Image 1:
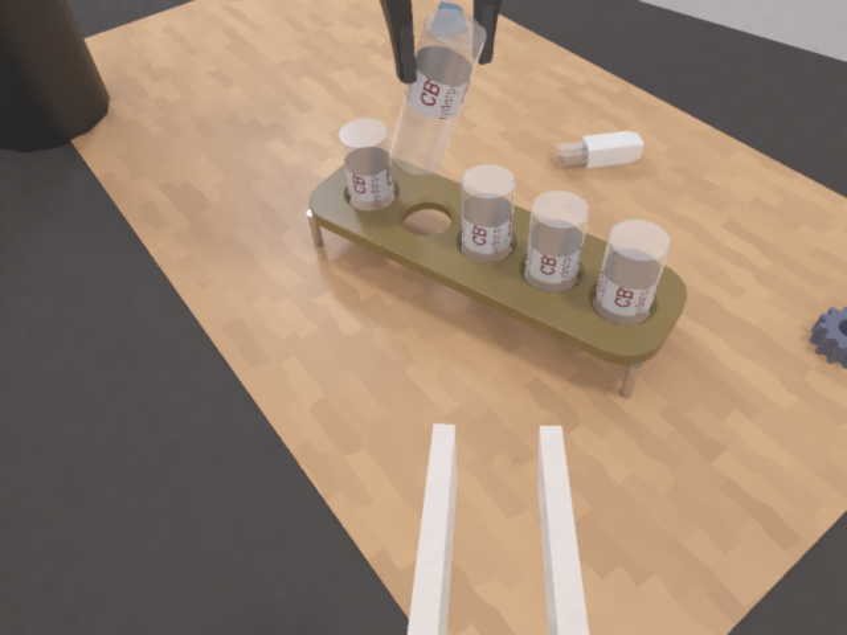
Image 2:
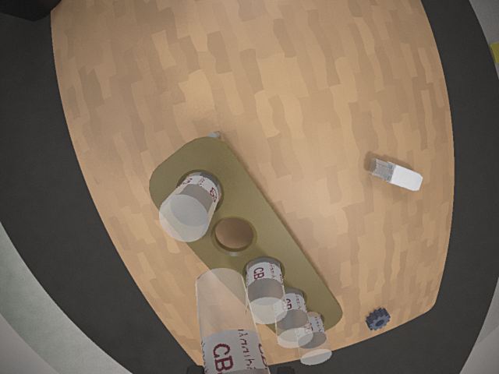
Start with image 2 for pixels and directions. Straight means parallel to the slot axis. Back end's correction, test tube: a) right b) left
b
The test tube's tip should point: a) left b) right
b
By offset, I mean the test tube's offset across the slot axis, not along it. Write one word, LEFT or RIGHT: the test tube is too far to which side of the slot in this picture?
LEFT
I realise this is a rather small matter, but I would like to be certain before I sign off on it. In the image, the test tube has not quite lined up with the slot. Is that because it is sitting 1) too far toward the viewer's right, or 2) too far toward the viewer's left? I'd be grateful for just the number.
2
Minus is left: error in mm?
-3.9 mm
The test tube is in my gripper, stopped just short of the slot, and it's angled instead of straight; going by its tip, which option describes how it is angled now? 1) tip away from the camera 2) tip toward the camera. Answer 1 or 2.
2
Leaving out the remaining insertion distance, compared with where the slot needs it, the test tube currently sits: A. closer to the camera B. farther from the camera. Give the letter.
B
